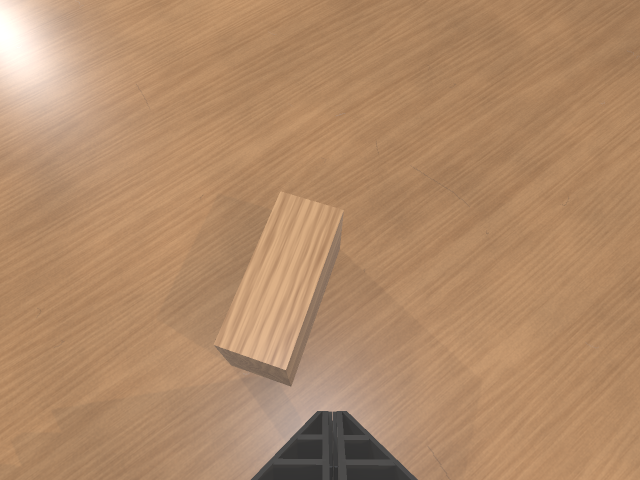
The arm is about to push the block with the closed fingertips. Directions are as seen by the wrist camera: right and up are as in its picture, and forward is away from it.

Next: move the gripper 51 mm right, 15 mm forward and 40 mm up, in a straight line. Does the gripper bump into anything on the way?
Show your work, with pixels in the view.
Path of the gripper's tip: (331, 426) to (490, 283)
Height above the table: 21 mm to 25 mm
Nothing is in the way.
Answer: No

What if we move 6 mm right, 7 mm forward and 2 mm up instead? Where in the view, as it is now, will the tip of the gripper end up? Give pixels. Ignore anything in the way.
(350, 409)

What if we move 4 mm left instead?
(317, 426)

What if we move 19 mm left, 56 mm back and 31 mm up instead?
(229, 374)
